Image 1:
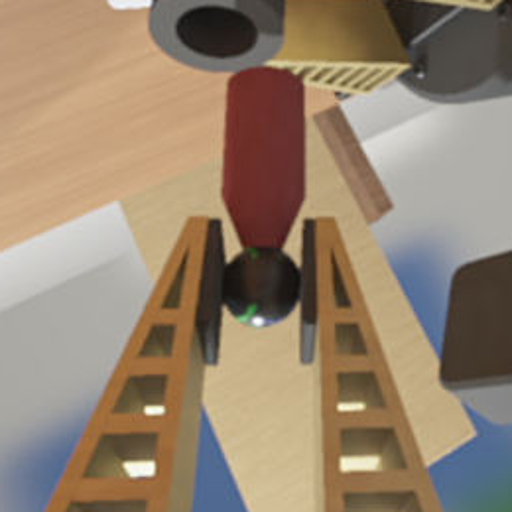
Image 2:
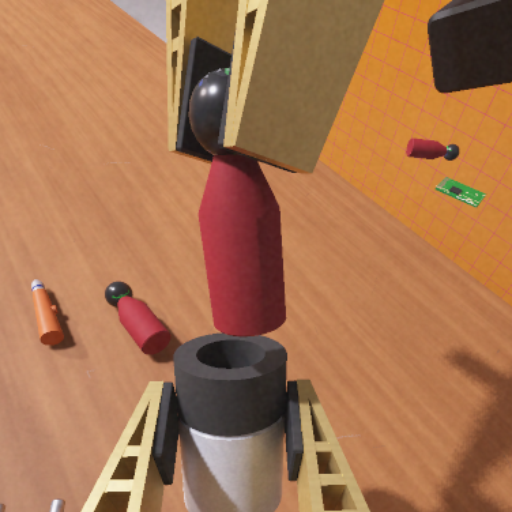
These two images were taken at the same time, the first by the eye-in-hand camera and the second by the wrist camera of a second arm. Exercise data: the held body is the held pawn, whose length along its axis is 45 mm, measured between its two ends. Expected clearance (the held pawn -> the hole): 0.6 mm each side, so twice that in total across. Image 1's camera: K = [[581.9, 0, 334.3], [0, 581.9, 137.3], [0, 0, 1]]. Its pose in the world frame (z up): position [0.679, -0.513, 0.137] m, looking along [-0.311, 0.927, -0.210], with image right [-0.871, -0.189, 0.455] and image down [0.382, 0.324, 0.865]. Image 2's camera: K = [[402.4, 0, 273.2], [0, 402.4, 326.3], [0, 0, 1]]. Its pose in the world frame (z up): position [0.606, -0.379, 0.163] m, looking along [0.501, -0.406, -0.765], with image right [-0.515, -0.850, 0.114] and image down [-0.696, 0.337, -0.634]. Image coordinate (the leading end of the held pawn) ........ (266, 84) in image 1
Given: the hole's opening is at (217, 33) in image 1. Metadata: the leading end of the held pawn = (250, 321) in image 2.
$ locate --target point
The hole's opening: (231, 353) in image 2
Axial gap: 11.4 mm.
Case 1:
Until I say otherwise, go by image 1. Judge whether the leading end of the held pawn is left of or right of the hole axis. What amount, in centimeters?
Right, 1.0 cm
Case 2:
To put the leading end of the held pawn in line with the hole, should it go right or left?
Left
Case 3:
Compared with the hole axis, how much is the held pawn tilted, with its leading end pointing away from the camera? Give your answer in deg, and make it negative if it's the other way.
-6
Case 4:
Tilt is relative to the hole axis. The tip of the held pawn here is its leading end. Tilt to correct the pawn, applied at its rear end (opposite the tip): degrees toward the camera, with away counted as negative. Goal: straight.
6°
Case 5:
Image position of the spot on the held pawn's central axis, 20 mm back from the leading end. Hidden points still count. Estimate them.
(264, 182)
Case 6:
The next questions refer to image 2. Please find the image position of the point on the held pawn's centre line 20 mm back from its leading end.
(240, 224)
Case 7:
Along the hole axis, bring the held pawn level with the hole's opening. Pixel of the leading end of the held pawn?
(250, 370)
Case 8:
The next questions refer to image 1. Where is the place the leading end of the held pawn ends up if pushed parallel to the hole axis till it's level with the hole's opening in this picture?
(267, 38)
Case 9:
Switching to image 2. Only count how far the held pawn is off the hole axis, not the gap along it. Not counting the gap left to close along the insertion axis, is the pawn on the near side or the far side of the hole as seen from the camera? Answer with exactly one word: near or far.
near
